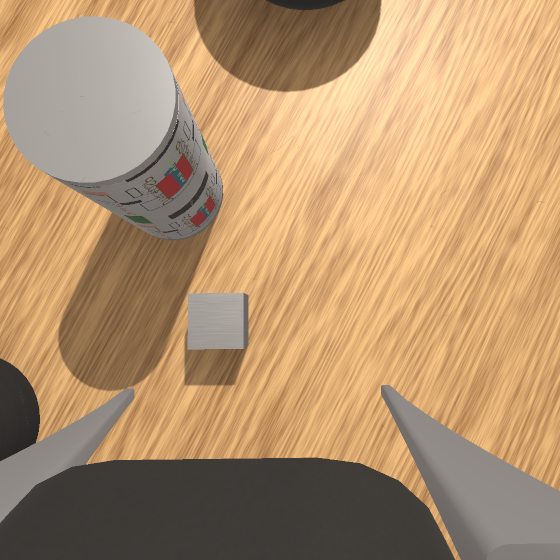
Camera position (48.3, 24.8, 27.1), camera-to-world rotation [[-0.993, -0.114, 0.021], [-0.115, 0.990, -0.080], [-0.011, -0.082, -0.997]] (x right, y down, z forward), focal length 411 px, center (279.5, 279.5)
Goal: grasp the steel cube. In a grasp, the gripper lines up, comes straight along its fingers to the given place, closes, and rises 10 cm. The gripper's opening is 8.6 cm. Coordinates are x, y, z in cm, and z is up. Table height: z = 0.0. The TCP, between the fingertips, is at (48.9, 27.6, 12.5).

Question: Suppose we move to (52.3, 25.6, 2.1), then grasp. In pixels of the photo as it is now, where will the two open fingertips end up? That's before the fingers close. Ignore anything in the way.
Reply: (147, 320) and (289, 318)

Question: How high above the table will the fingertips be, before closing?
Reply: 2.1 cm

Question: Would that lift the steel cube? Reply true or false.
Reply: true
